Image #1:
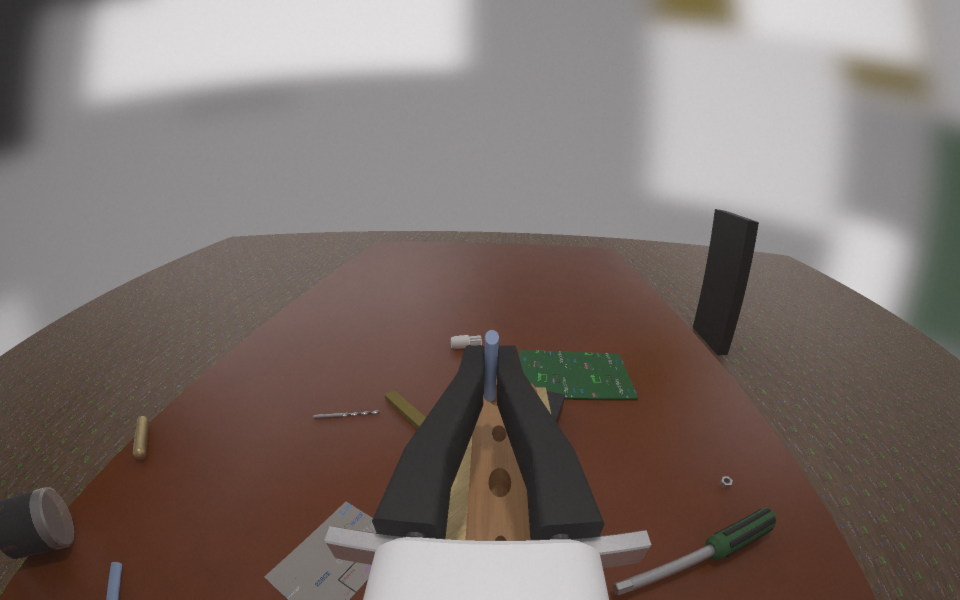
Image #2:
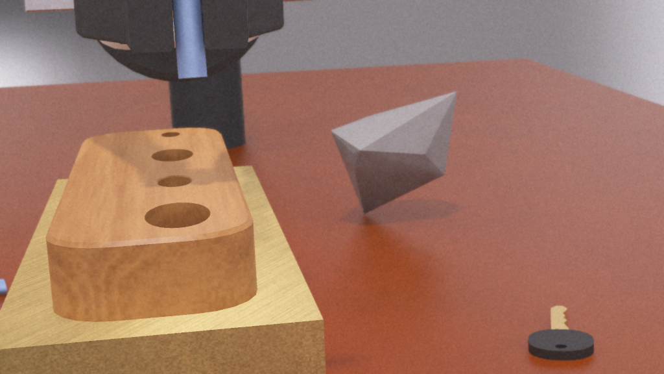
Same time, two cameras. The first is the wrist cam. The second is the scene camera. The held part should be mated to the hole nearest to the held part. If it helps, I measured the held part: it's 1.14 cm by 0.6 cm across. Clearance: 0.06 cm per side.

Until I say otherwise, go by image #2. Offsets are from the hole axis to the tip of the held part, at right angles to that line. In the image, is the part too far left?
No

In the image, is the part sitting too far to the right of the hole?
Yes

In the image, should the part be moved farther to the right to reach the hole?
No

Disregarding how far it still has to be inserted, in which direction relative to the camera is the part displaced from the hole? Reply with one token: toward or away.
toward

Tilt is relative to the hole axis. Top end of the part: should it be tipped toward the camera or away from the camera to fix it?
toward
